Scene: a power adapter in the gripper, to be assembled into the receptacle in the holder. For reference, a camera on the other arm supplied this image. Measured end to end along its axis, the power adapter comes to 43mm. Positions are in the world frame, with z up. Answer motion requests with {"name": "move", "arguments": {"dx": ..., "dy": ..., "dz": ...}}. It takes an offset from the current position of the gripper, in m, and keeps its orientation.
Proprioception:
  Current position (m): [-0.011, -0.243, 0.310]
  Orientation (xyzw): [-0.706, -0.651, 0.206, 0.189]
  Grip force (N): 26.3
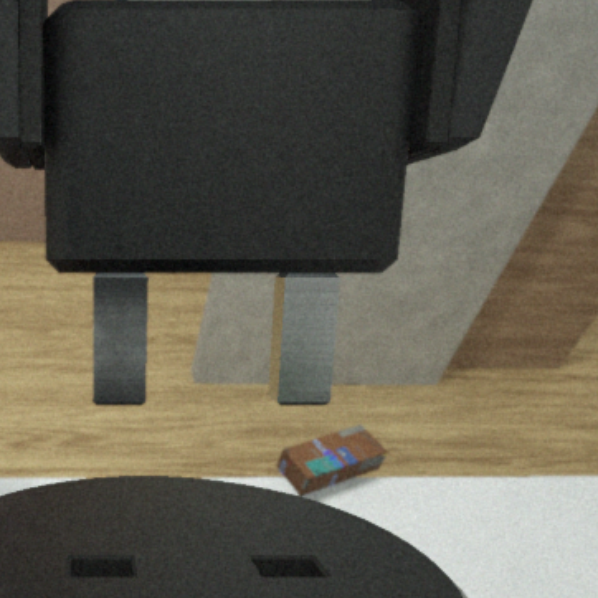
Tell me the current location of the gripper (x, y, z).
[-0.011, -0.243, 0.310]
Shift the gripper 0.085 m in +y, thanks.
{"name": "move", "arguments": {"dx": 0.000, "dy": 0.085, "dz": 0.000}}
